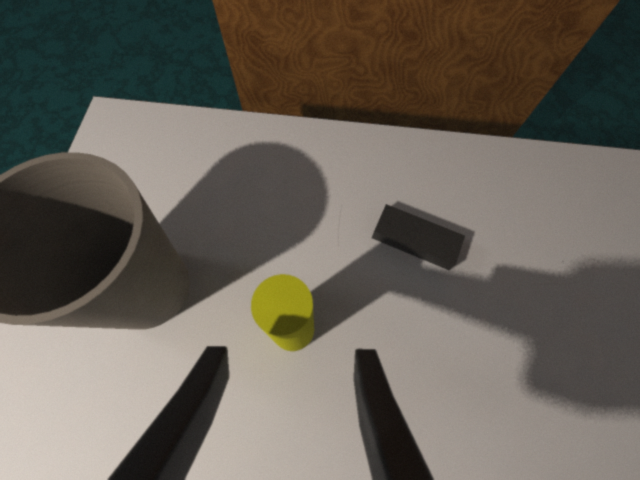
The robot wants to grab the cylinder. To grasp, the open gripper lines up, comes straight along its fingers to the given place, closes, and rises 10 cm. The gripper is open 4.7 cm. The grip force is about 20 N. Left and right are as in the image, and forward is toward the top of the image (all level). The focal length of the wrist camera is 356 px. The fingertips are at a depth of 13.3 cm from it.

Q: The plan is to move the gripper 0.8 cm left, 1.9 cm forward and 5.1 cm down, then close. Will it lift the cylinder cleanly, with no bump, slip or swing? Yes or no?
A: Yes

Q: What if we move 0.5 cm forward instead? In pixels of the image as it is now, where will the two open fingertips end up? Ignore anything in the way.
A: (229, 349) and (353, 352)

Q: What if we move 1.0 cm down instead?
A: (234, 364) and (351, 366)

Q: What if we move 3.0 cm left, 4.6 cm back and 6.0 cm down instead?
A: (185, 470) and (283, 472)

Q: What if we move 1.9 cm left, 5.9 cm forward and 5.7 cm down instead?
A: (228, 262) and (309, 263)

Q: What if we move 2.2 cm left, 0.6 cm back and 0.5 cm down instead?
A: (173, 380) and (296, 382)

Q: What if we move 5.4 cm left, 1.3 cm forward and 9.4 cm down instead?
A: (179, 350) and (253, 351)

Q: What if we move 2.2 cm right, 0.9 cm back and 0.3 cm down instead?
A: (286, 388) and (411, 390)
